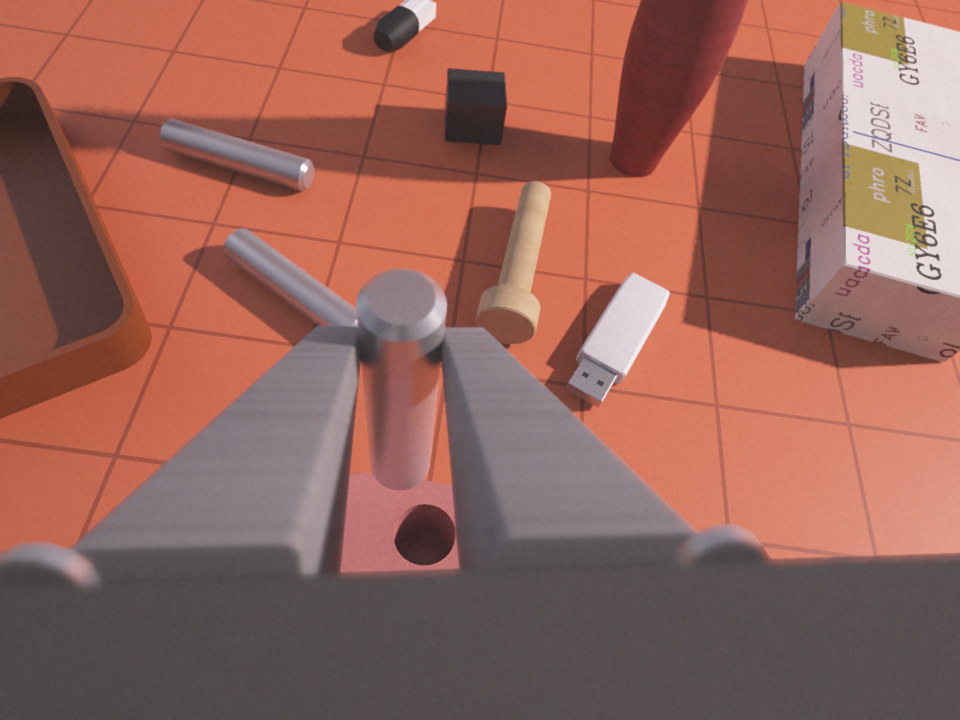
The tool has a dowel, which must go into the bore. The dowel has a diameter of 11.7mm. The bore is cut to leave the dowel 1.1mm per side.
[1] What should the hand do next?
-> Shift the dowel 5.9 mm right and 6.7 mm closer to the camera. Then slide it straight in.
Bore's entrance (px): (424, 534)
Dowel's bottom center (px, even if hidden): (400, 465)
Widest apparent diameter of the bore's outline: 62 px
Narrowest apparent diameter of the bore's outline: 61 px
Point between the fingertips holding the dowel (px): (401, 340)
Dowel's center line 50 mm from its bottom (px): (401, 323)
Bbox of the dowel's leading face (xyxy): [378, 445, 422, 485]
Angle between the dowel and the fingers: 55°
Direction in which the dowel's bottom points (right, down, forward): [-0.10, 0.52, 0.85]
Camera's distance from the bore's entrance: 15.6 cm
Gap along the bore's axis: 23.6 mm
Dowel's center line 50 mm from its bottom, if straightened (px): (400, 324)
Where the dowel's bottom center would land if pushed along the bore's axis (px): (400, 504)
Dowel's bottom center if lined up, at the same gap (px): (428, 498)
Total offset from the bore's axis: 8.9 mm
